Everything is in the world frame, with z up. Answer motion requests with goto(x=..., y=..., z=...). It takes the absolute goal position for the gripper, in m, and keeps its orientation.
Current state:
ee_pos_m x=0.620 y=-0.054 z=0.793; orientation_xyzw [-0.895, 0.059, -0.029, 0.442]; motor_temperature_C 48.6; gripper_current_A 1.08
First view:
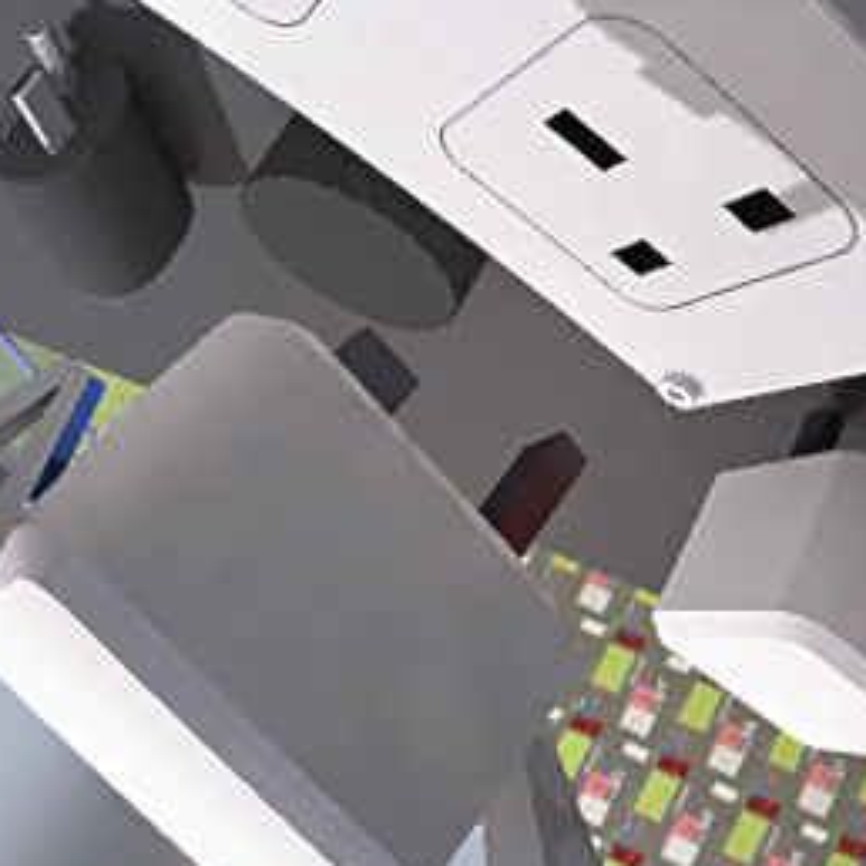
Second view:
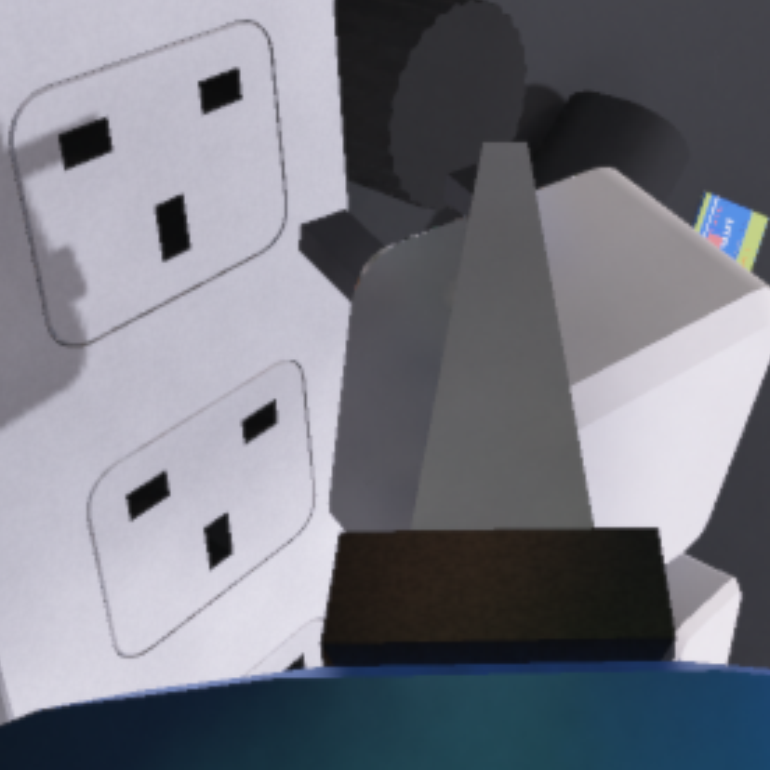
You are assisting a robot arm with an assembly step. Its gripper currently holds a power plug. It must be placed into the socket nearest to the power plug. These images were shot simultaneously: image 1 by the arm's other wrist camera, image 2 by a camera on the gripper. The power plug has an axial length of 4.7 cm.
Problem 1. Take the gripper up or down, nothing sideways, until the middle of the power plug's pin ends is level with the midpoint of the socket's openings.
goto(x=0.620, y=-0.054, z=0.760)
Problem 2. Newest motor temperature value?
48.6 C
